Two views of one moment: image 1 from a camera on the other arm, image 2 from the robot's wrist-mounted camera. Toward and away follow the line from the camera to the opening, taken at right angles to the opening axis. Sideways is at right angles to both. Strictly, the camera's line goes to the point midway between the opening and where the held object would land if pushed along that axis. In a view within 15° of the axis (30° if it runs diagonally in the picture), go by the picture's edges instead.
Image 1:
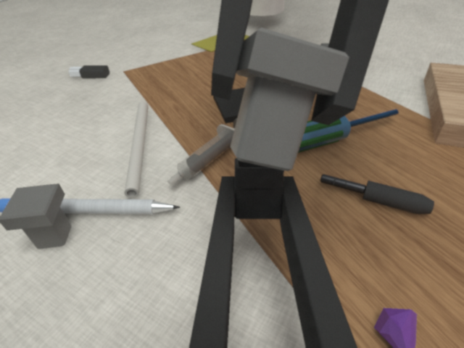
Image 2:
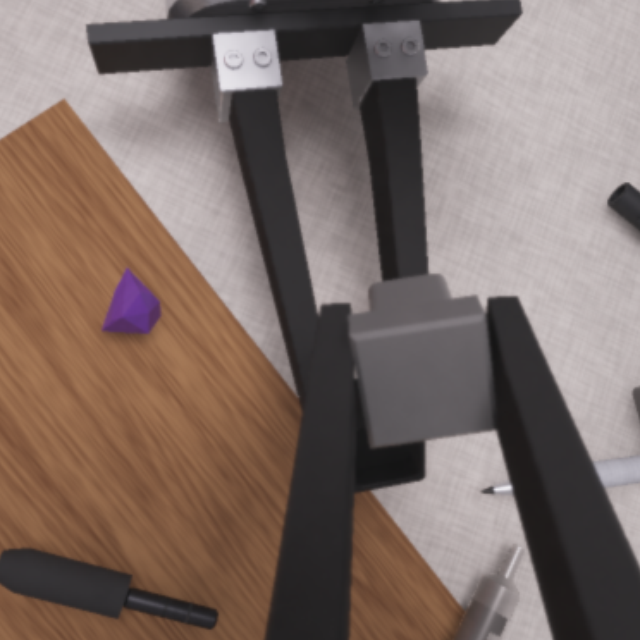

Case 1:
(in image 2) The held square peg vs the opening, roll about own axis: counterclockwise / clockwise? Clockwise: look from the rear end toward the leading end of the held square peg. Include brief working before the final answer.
Across its leading end, its midline runs from (376, 317) to (445, 306)
Matched to the opening, that would run from (376, 313) to (445, 310)
So it's rolled about 7° counterclockwise
So: counterclockwise
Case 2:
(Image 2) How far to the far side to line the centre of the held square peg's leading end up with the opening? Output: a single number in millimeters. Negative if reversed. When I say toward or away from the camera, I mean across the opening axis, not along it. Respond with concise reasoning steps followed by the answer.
Image 2: leading end at (410, 311), opening at (387, 453)
Image 1: leading end at (259, 159), opening at (257, 162)
Let g be the gap along the axis, d the offset away from image 2's camera, and s the offset to the right in image 2
s ≈ 23.8 mm
In image 2 it looks -25.5 mm out along the axis: 0.61 g + 0.79 d - 0.08 s = -25.5
In image 1 it looks 0.9 mm out along the axis: 0.98 g + 0.18 d - 0.11 s = 0.9
Solving: g = 10.6 mm, d = -38.0 mm
So: 38.0
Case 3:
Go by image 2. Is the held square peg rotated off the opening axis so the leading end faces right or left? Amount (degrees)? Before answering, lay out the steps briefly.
Leading end at (410, 311)
30 mm back along its center line: (423, 374)
If it were straight, that would be at (460, 371)
The difference has a component of 32.8 px left
At about 5.19 px/mm, that's 32.8 / 5.19 = 6.3 mm
Its rear end leans asin(6.3 / 30) = 12° that way, so its leading end points right
So: 12° right
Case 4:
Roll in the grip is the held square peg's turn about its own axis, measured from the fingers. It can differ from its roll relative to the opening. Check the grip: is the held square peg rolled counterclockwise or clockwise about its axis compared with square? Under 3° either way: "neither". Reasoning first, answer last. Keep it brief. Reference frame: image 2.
Across its leading end, its midline runs from (376, 317) to (445, 306)
Square in the fingers, that would run from (376, 313) to (445, 310)
So it's rolled about 7° counterclockwise
So: counterclockwise
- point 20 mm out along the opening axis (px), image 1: (258, 119)
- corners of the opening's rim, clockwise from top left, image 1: (237, 158), (274, 158), (280, 167), (238, 167)
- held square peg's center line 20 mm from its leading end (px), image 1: (276, 96)
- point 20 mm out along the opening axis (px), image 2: (411, 499)
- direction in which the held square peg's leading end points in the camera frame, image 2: [0.02, -0.37, 0.93]
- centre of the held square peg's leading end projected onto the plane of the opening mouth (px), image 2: (396, 294)
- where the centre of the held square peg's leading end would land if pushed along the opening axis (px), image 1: (258, 193)
